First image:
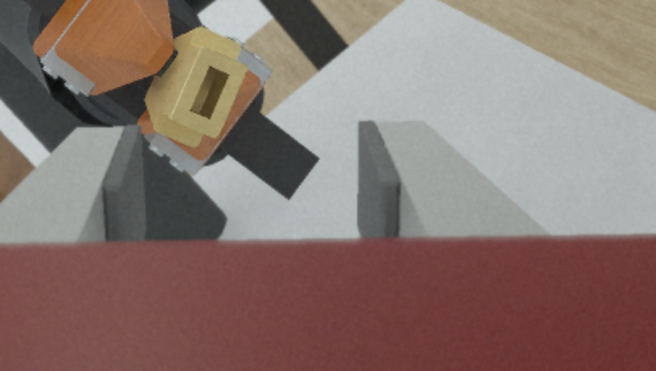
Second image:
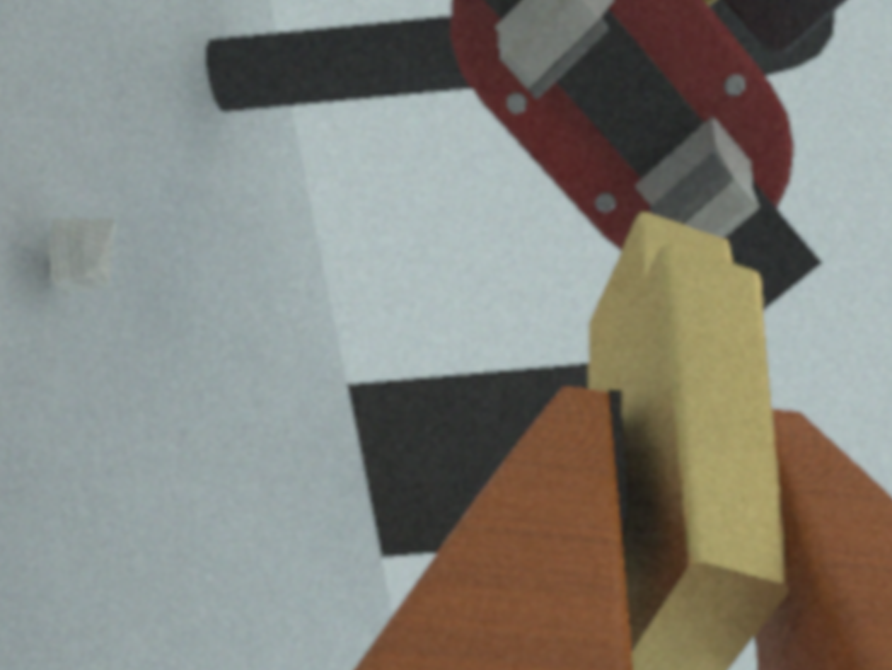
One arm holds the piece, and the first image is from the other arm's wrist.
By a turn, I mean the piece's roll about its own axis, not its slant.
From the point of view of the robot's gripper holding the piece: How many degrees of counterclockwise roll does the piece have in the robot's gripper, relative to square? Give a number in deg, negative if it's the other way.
-13
